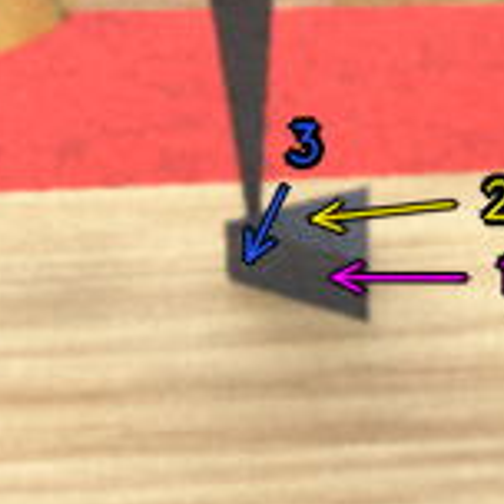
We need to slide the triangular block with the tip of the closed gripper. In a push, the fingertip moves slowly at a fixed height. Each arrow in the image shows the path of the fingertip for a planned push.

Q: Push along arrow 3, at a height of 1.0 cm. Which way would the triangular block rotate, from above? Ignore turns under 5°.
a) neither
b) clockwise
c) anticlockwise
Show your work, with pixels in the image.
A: The push goes from [284, 187] to [248, 259].
In the image, it goes mostly down.
The center of mass is at [321, 251].
The push's line passes left of the center of mass.
Pushing down, left of the center of mass, turns it counterclockwise.
Answer: c
